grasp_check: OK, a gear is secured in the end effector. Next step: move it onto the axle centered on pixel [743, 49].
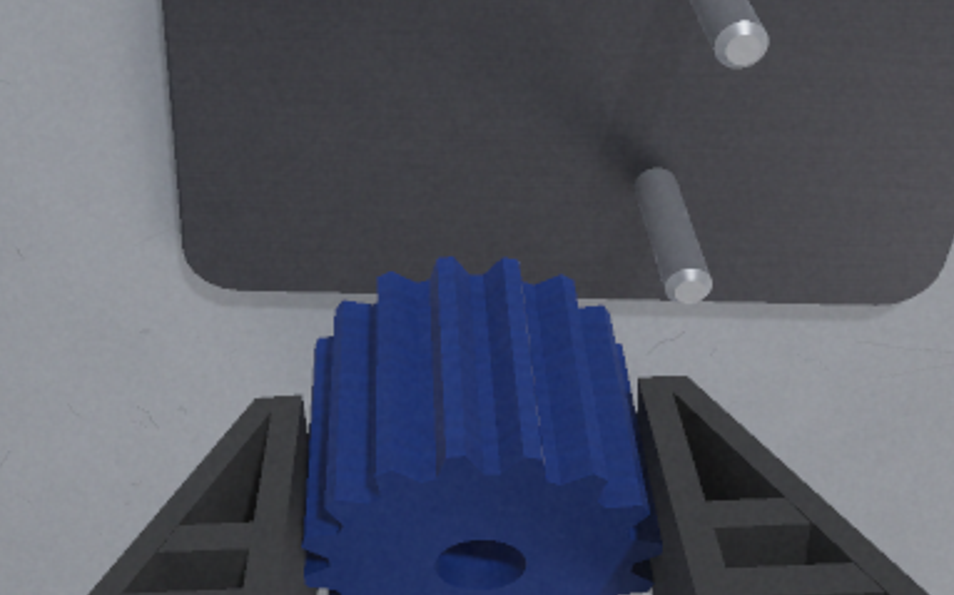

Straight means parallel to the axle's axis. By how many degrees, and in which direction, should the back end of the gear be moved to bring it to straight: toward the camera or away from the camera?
5°, toward the camera
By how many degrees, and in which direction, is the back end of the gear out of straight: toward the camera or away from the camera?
5°, away from the camera
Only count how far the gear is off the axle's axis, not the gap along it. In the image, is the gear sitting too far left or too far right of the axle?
Left
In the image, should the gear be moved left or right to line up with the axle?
Right
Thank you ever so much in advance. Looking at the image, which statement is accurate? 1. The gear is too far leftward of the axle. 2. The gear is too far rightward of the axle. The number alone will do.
1
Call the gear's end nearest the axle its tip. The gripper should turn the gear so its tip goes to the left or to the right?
So the tip goes to the left.
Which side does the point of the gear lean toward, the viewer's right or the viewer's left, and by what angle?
The viewer's right, 2°
